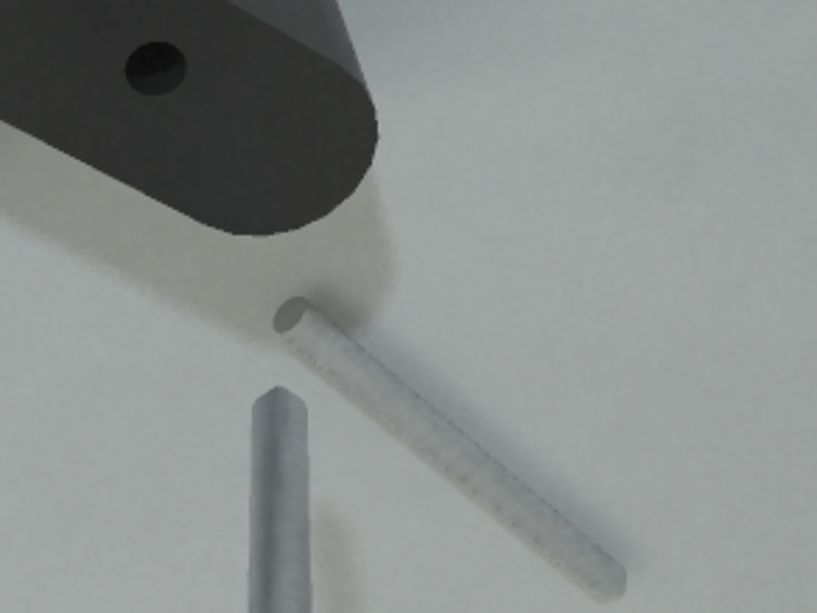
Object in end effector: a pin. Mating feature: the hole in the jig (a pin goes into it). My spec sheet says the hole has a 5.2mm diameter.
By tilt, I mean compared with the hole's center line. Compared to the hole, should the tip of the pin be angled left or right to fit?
Left.
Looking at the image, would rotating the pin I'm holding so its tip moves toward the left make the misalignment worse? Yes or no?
No
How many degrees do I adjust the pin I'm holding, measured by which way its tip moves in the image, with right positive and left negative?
-8°
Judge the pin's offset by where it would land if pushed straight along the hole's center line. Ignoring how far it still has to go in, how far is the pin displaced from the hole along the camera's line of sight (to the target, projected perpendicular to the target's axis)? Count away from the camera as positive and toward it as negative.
+29.2 mm
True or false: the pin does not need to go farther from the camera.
True
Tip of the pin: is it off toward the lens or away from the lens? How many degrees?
Away from the lens, 3°
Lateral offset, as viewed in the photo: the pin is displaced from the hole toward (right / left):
Right
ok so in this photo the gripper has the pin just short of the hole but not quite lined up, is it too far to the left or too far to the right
too far to the right
